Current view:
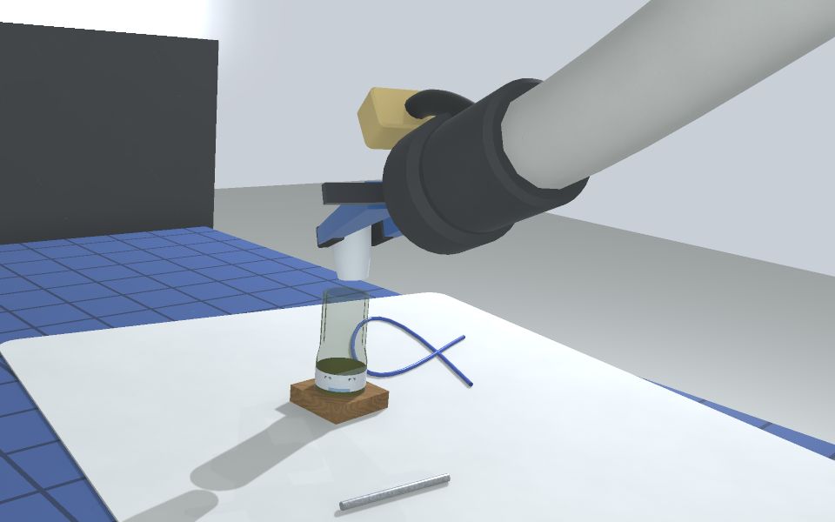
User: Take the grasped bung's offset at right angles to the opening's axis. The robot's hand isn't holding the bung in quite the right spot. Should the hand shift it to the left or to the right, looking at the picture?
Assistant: It should shift it to the left.
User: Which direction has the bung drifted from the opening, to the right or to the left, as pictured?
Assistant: It has drifted to the right.
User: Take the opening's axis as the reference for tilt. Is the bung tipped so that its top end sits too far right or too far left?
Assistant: left
